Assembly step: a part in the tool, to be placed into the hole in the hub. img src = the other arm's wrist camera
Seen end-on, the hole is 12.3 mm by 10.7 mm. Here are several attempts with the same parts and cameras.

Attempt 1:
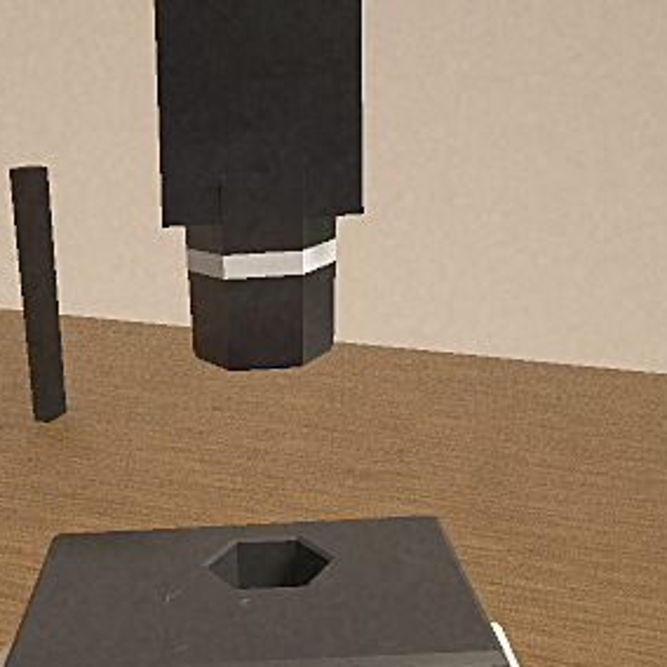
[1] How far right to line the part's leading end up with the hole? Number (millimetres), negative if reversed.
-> 0.0

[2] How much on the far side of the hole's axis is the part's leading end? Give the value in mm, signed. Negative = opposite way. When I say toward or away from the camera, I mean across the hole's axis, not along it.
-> 0.0

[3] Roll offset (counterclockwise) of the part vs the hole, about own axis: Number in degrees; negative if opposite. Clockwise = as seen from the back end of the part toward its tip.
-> 0

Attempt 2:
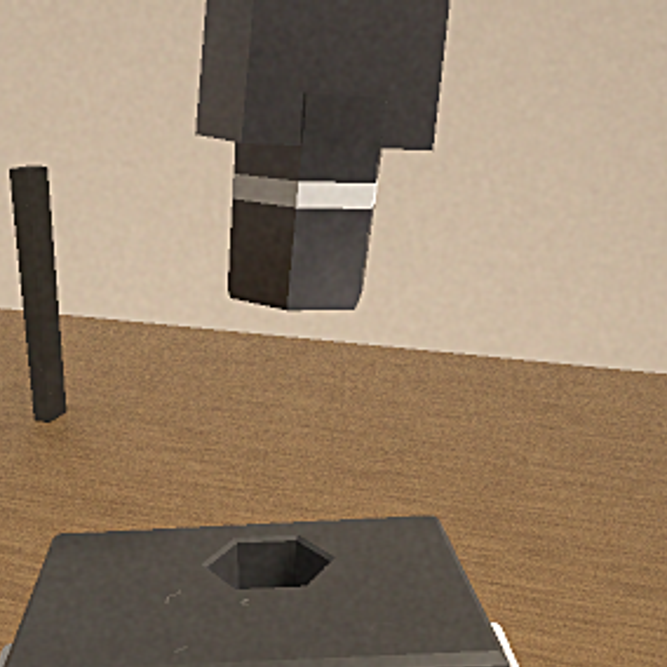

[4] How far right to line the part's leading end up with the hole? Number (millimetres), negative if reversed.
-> -2.8

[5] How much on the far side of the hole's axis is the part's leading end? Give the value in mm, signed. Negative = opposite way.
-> -1.0

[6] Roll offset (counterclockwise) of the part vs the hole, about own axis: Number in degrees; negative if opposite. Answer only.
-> 20

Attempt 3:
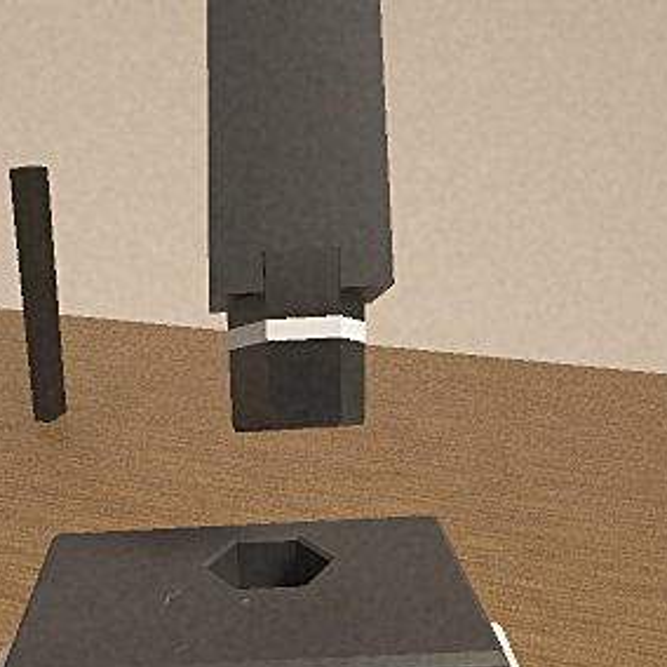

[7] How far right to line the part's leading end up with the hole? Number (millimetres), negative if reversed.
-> -3.0

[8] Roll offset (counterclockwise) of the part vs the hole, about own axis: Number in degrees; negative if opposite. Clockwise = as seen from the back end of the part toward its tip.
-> 3

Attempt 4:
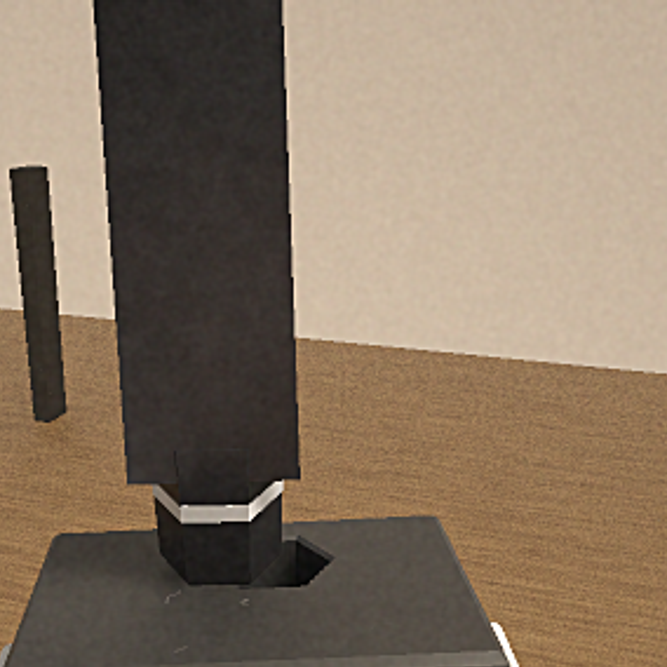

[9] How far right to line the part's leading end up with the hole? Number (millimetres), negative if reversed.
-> 4.7

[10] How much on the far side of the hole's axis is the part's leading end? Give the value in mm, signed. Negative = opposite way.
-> -0.1

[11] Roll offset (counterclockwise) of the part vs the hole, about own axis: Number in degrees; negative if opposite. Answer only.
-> -2

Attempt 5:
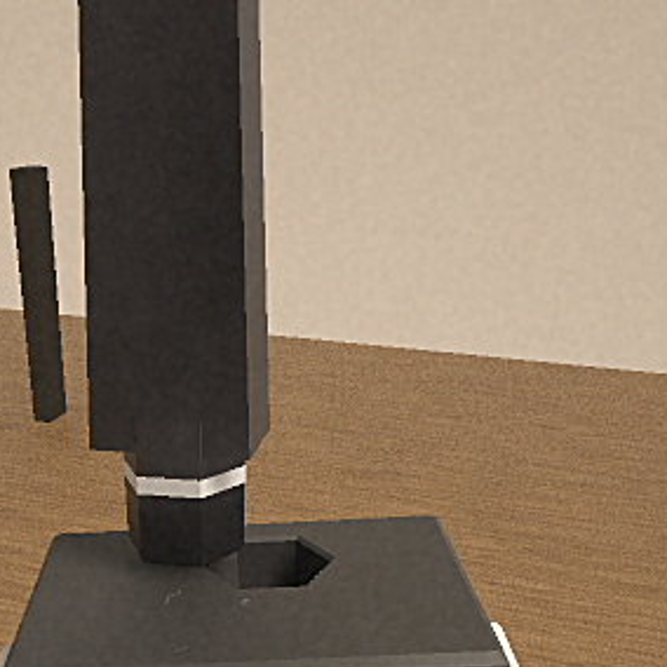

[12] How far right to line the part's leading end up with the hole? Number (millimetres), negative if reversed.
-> 8.2

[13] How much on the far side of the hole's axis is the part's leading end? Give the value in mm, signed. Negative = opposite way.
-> 2.6

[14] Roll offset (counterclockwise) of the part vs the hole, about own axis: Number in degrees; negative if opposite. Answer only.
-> -13

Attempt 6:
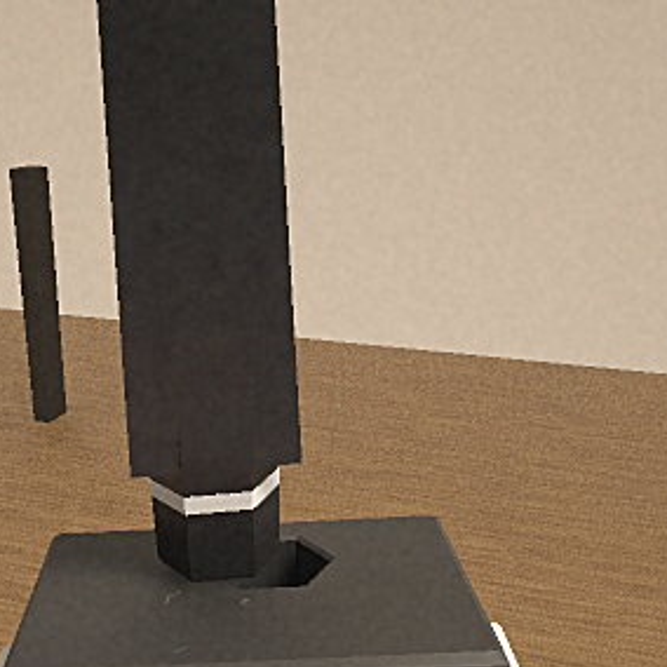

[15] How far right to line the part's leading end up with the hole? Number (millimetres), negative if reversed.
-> 4.8

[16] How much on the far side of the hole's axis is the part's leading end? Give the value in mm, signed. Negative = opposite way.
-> -0.1

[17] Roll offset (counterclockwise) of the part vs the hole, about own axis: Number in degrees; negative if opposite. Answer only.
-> 4

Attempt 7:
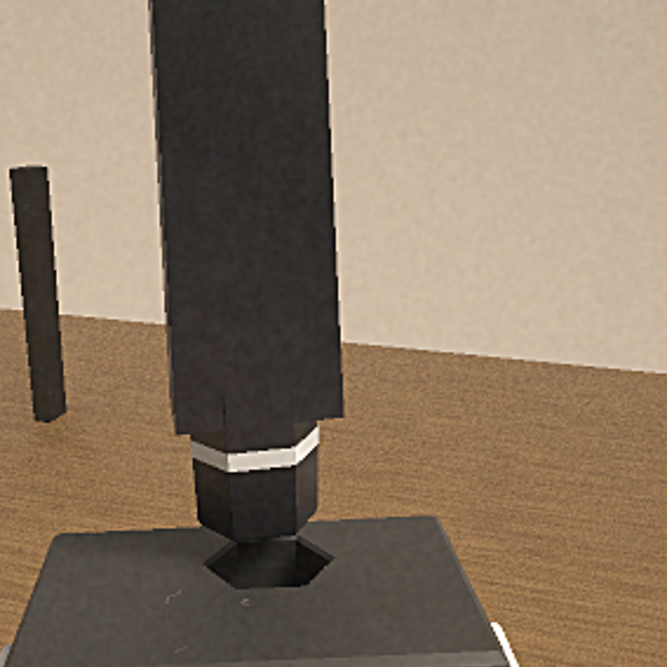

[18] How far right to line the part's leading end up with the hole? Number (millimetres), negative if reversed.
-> 0.9

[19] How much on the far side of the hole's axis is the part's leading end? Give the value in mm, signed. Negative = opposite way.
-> 2.9

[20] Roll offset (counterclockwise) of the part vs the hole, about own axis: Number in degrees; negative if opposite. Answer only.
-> 6

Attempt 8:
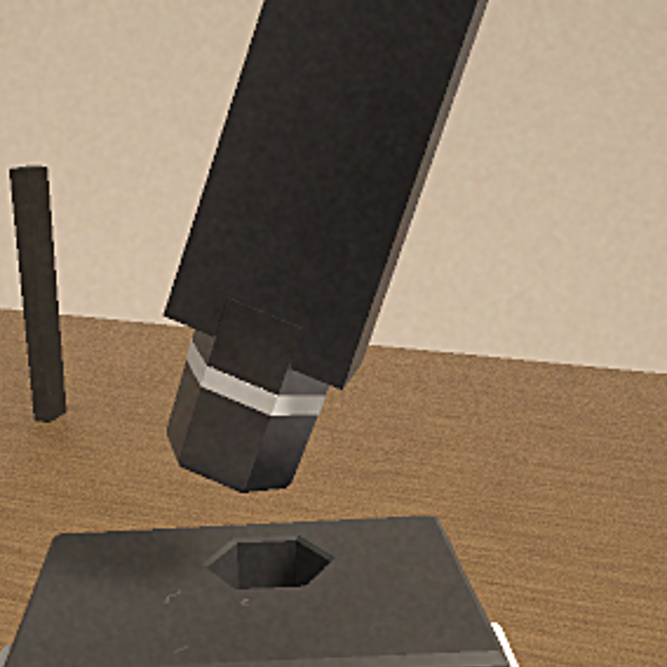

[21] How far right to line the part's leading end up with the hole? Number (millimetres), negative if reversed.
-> 3.6

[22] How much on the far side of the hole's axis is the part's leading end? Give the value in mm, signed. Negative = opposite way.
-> -3.9

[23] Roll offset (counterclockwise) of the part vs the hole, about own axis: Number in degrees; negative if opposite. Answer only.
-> -16
